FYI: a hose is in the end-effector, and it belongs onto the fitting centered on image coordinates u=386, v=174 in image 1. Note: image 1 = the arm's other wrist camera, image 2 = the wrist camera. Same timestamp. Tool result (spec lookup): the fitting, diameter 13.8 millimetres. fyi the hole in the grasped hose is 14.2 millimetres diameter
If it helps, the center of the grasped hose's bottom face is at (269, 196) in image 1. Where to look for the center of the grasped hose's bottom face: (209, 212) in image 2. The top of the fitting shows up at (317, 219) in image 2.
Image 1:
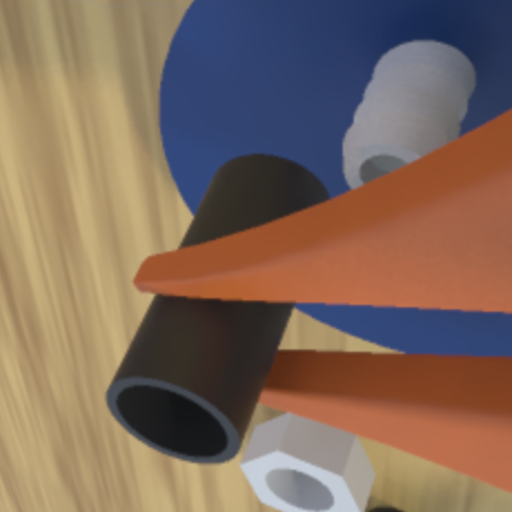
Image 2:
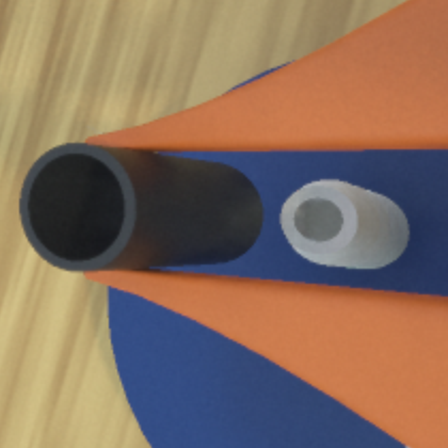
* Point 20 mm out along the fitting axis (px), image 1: (349, 269)
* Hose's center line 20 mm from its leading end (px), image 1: (227, 292)
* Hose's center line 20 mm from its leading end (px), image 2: (154, 210)
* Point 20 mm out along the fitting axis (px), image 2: (272, 209)
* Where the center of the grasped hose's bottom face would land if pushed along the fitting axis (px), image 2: (217, 214)
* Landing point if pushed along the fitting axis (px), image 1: (276, 182)
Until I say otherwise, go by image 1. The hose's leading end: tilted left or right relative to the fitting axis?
Left
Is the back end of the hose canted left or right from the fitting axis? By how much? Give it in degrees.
Right, 1.5 degrees
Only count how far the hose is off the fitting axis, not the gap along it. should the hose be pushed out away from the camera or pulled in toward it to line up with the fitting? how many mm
pulled in toward the camera, 7.8 mm
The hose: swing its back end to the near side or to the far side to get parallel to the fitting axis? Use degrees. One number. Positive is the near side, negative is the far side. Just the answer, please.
3.2
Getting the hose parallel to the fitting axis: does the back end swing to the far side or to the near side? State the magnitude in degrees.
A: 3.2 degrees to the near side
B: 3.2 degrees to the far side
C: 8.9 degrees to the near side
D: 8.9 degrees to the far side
A
